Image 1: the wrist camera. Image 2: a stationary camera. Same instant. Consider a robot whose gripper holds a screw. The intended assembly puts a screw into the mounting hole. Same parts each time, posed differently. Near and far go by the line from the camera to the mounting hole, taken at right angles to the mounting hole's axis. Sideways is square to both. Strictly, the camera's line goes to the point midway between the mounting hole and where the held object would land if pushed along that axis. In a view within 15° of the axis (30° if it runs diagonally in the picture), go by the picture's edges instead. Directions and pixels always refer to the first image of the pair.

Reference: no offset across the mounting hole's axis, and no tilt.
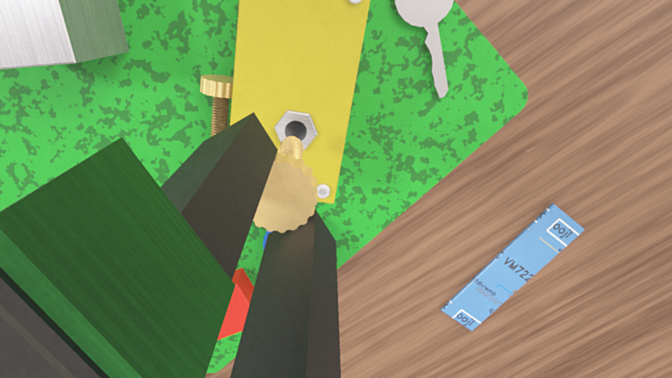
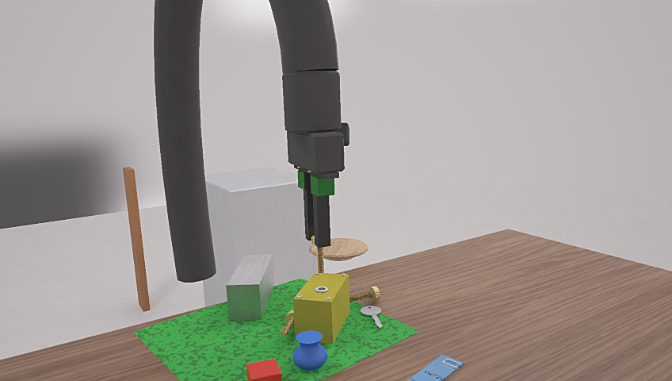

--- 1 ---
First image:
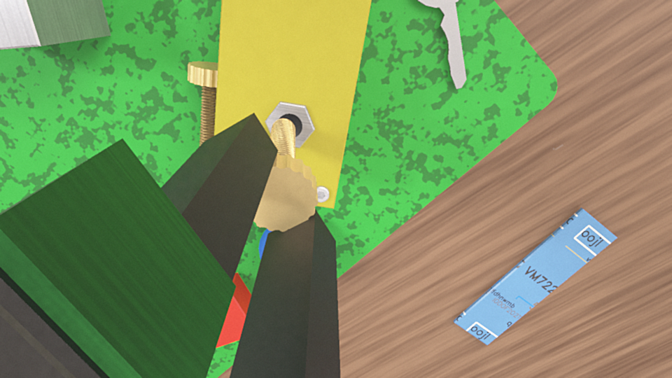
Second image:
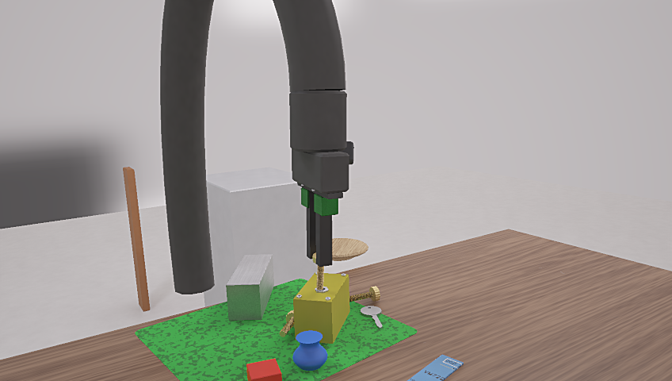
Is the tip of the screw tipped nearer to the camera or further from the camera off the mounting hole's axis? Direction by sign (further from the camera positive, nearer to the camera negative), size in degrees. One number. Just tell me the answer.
-5.5
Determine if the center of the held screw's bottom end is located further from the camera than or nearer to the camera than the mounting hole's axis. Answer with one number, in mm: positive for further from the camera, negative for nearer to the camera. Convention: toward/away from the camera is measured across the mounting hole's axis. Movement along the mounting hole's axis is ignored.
+1.6
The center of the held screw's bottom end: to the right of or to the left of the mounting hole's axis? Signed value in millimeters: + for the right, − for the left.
-1.5
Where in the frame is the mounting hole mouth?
[289, 126]
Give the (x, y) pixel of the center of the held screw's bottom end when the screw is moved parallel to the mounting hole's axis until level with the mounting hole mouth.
[283, 128]

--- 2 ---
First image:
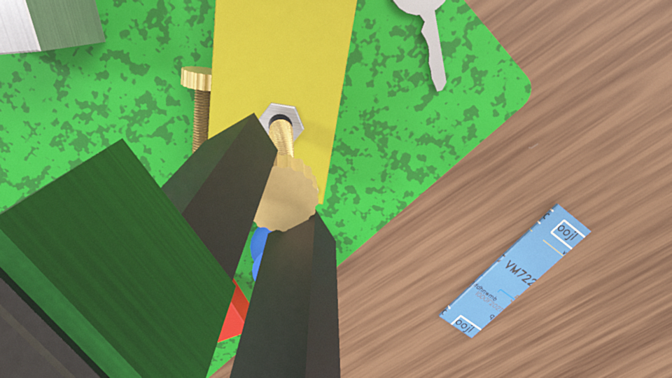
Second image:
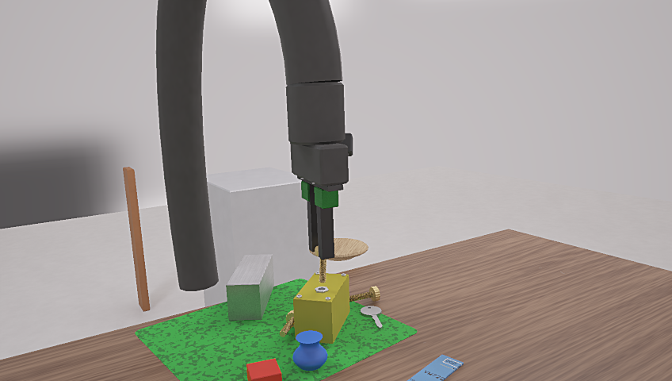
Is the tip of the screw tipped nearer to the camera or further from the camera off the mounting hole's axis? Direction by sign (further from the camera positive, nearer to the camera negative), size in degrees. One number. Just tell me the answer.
-6.2
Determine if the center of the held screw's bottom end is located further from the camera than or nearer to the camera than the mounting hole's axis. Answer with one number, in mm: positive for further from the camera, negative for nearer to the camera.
-1.2
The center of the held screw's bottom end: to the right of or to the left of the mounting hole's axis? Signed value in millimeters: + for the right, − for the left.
+0.8
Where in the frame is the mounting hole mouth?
[280, 125]
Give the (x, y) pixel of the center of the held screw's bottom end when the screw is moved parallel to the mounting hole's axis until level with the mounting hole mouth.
[283, 123]

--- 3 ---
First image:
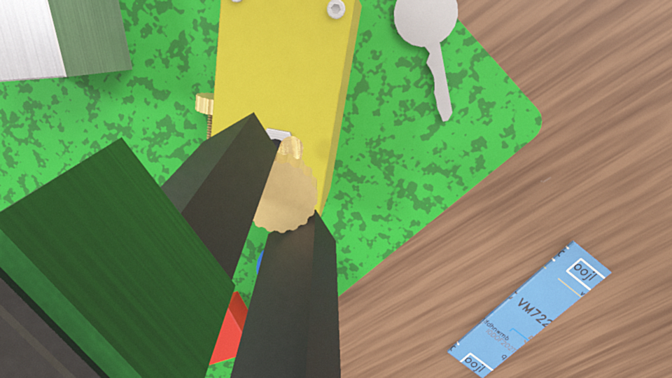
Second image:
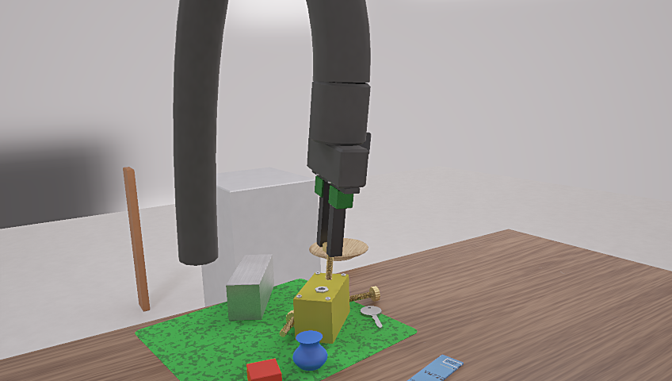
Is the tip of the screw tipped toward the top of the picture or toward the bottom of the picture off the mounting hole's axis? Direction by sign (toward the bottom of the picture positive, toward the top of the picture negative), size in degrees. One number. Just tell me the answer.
-3.7
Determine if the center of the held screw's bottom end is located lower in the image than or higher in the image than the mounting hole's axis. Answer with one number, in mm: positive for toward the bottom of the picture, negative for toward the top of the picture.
-3.9
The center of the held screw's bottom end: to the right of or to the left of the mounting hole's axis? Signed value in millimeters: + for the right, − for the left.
+8.1
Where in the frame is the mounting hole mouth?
[275, 150]
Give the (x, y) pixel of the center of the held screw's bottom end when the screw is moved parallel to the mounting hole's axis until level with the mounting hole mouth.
[297, 140]
